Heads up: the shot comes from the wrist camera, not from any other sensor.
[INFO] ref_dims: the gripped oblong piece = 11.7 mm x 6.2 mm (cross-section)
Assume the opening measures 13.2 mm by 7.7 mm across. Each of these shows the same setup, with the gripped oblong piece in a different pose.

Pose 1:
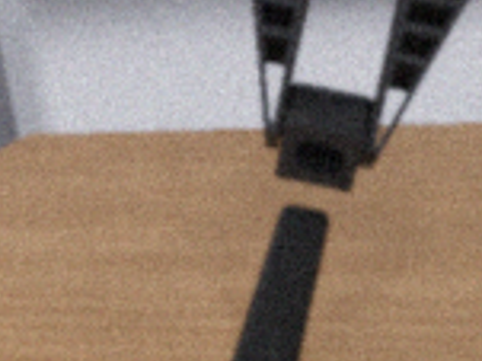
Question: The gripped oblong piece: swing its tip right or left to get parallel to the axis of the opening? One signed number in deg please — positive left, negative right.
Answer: 2
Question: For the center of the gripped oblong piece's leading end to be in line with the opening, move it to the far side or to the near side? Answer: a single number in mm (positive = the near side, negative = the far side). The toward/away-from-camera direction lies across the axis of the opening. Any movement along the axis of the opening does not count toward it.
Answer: 2.6
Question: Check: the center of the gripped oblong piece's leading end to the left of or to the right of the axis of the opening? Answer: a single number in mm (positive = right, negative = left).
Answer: -0.3
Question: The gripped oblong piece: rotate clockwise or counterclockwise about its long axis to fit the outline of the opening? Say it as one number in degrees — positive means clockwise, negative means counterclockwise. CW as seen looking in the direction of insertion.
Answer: 2
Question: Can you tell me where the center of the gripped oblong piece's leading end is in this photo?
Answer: (304, 219)

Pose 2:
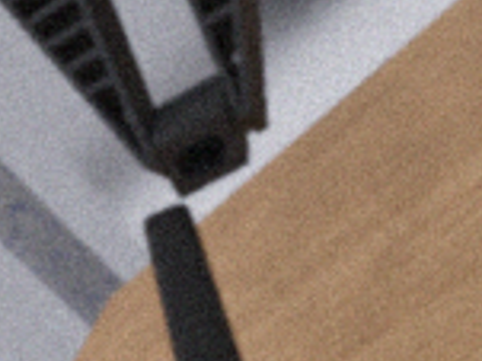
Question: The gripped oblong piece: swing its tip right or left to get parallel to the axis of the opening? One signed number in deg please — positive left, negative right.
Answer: -11
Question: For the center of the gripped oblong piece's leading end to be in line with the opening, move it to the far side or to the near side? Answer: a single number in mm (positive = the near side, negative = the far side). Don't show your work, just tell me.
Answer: 7.6
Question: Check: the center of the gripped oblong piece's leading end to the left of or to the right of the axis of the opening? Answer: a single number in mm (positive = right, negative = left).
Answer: -6.4
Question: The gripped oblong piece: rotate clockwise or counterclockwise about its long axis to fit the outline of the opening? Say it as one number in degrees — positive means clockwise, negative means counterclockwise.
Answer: -9
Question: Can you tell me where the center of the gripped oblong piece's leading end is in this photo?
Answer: (167, 220)

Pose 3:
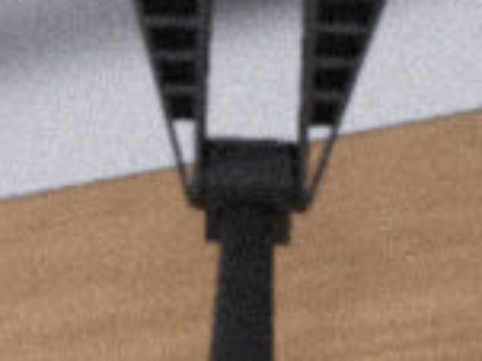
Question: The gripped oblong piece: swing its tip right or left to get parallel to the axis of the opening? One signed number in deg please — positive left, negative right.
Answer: 0
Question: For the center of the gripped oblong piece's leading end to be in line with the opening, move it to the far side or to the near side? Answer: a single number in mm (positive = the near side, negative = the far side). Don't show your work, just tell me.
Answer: 0.0
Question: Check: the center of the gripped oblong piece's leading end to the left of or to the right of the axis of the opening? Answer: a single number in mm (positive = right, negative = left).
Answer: 0.0
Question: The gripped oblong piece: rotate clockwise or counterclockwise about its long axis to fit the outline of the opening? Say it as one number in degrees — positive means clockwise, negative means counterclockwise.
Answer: 0
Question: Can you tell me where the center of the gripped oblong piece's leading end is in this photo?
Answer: (248, 216)
